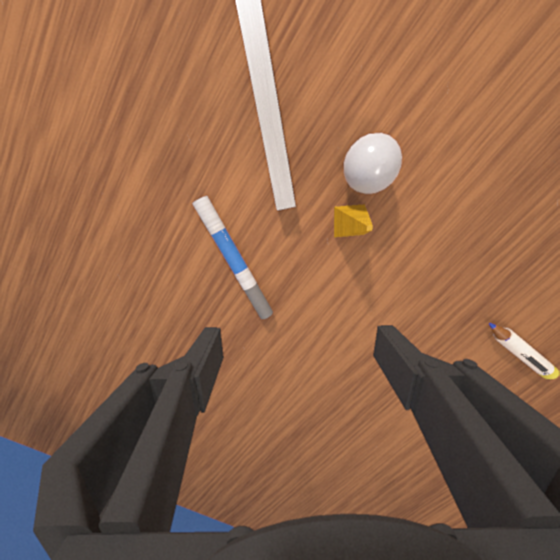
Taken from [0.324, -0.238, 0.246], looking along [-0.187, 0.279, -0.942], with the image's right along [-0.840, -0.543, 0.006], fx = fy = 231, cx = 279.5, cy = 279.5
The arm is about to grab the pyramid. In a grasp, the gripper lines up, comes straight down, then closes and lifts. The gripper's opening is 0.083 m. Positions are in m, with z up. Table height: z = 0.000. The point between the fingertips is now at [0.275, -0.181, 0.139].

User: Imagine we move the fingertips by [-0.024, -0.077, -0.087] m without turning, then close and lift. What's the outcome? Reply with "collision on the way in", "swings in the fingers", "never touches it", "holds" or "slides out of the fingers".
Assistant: holds
